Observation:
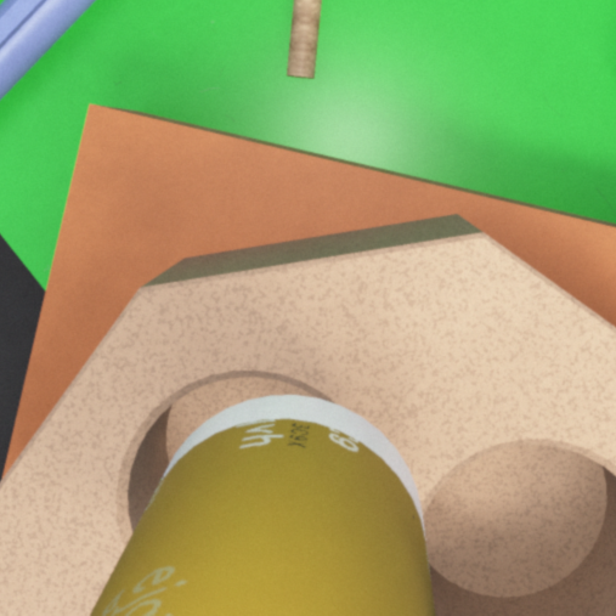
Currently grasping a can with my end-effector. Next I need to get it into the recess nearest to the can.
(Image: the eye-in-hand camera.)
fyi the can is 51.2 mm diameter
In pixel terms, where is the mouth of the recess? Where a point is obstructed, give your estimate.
(248, 502)
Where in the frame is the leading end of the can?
(289, 521)
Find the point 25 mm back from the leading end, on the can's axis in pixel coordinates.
(276, 593)
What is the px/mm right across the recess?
4.6
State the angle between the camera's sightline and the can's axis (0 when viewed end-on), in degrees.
26.6 deg
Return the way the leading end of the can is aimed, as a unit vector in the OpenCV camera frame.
[0.02, -0.07, 1.00]
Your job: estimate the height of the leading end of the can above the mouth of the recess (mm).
20.8 mm
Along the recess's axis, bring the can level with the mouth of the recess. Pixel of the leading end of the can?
(296, 481)
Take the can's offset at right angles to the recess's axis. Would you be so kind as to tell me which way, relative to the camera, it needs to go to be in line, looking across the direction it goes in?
Away from the camera
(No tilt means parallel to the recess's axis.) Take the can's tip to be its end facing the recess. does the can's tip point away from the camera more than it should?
no
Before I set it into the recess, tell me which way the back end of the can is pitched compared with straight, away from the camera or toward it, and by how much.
Away from the camera by 3.7°
